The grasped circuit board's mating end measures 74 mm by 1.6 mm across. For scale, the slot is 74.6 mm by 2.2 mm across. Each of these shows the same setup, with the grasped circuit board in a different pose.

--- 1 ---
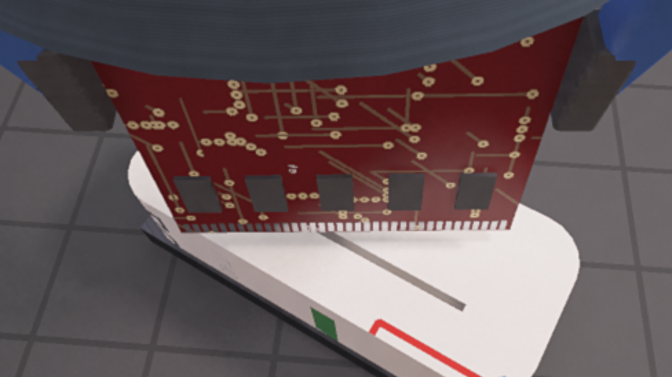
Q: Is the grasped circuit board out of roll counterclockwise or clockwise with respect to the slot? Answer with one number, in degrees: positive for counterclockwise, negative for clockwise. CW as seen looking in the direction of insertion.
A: 31

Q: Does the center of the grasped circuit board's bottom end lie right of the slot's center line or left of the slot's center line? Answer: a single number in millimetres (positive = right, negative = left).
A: 4.7
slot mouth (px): (325, 232)

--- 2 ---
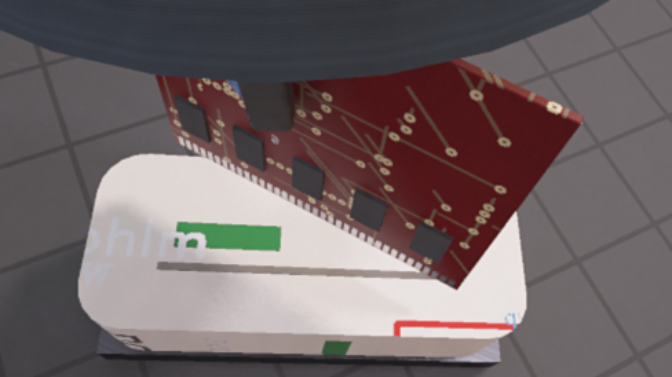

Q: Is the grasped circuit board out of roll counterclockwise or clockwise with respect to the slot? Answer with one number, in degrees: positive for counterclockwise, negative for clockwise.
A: -28
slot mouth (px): (309, 271)

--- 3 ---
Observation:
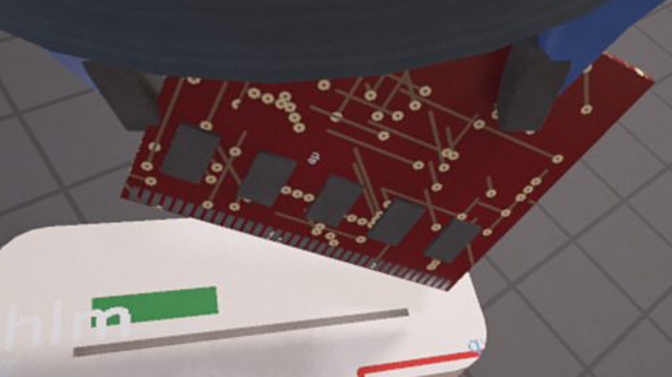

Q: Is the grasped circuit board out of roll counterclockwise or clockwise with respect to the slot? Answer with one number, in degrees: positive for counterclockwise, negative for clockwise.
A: -11

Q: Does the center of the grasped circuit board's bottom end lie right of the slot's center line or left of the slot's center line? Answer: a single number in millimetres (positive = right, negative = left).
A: 5.9
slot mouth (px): (255, 330)

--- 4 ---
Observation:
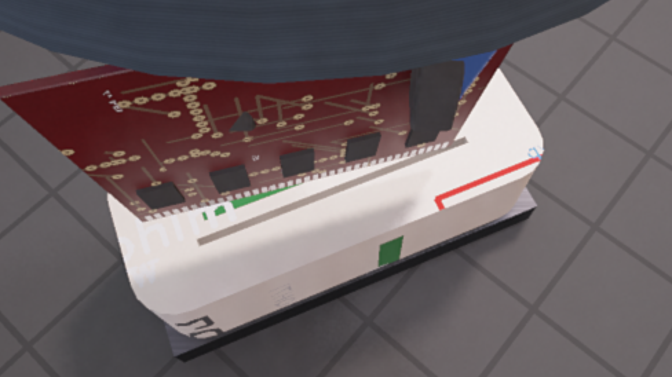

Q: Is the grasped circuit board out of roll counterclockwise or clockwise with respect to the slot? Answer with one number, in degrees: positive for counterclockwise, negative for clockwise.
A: -7

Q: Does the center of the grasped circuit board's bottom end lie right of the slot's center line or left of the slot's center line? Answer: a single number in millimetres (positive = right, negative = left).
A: -8.3
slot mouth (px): (337, 189)

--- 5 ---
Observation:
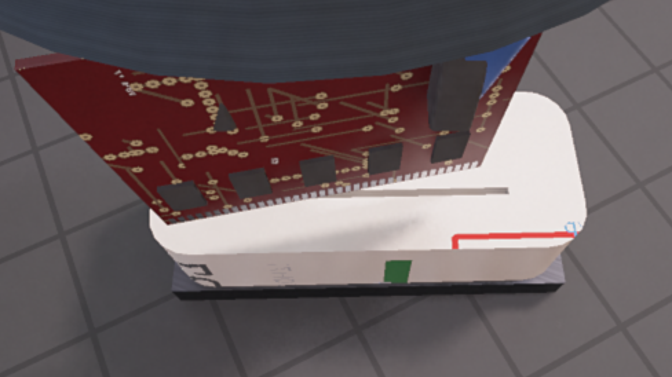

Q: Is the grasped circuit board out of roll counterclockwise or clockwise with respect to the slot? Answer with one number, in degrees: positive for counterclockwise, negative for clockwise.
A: 10

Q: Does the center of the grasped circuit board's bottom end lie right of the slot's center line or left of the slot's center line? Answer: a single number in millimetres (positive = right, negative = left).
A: -9.4
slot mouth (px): (364, 193)

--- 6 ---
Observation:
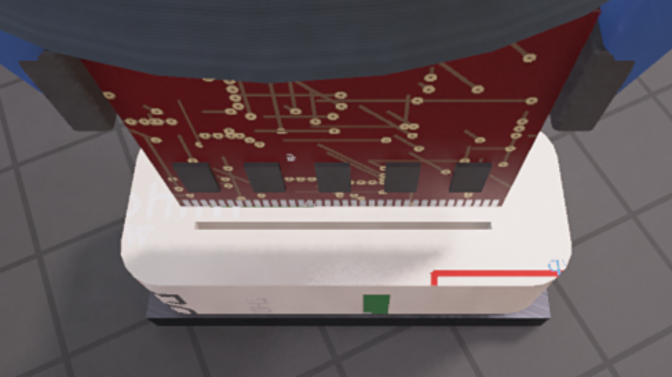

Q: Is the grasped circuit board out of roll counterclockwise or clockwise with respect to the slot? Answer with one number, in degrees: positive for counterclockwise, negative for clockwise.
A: 0

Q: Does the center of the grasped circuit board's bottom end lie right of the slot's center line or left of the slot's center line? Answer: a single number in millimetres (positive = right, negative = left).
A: 0.0
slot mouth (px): (343, 225)

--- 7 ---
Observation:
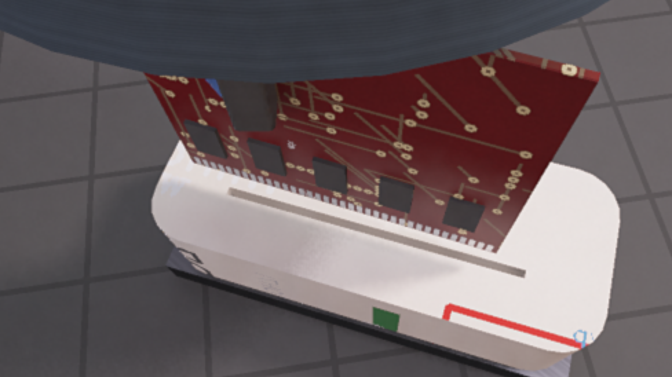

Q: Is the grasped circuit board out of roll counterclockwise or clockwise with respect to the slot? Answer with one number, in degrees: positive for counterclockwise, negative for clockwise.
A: -1

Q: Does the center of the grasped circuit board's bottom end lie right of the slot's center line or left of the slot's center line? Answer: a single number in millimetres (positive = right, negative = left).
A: -7.0
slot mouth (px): (371, 231)

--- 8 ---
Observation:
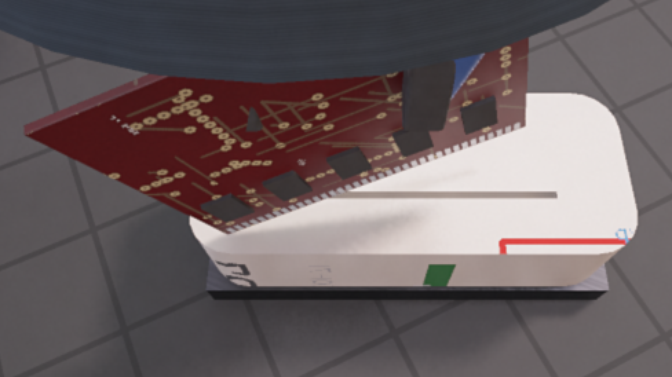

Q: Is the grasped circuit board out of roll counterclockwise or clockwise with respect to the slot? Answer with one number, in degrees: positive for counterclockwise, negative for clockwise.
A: 15

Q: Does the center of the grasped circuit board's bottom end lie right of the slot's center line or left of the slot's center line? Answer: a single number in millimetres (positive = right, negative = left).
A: -9.7
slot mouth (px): (409, 194)
